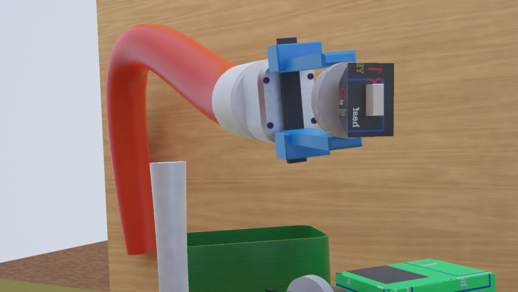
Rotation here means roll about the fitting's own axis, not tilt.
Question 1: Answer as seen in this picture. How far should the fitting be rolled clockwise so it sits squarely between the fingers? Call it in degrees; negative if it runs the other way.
-5
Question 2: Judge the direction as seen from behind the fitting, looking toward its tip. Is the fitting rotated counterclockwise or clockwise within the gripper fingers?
Counterclockwise
